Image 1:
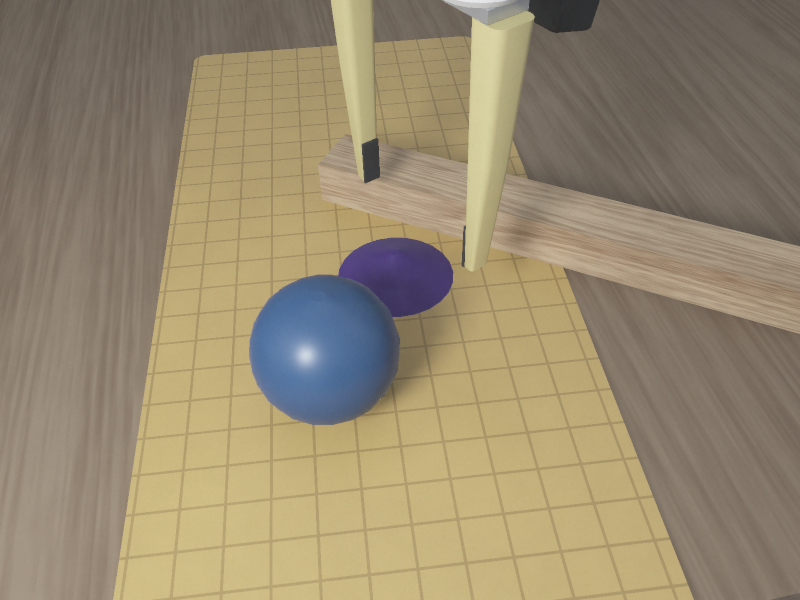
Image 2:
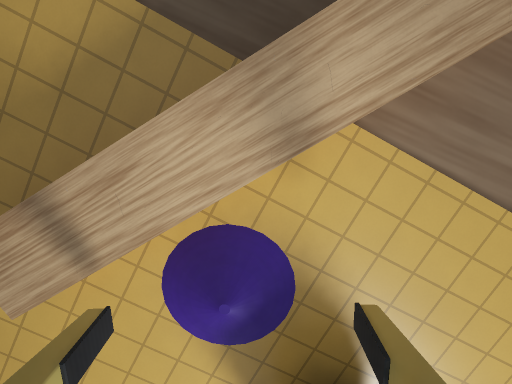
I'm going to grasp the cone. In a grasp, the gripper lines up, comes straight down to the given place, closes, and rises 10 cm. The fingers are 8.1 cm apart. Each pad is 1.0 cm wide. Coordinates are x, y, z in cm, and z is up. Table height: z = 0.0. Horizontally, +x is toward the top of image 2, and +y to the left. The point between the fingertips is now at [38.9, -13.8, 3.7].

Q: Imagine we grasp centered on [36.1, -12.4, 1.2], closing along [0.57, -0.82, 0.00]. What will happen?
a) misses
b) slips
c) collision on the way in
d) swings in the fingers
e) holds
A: b

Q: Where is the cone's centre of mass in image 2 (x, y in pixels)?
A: [227, 293]
